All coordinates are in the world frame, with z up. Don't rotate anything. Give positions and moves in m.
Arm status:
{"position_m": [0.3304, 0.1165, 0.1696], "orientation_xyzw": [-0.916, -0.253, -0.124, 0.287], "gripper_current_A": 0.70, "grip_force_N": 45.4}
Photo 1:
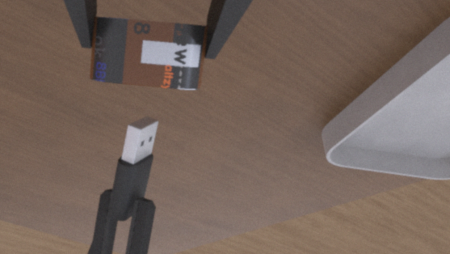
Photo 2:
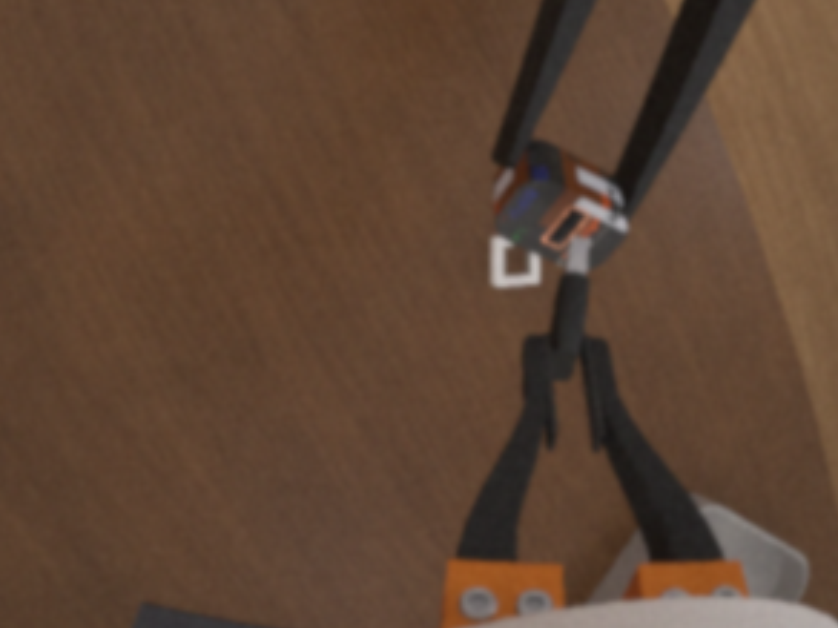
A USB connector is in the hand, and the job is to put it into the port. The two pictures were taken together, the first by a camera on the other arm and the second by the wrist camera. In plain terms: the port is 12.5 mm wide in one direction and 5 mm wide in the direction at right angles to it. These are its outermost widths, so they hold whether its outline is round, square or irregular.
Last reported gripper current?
0.70 A
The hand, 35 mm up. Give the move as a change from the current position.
[0.0000, 0.0000, 0.0350]
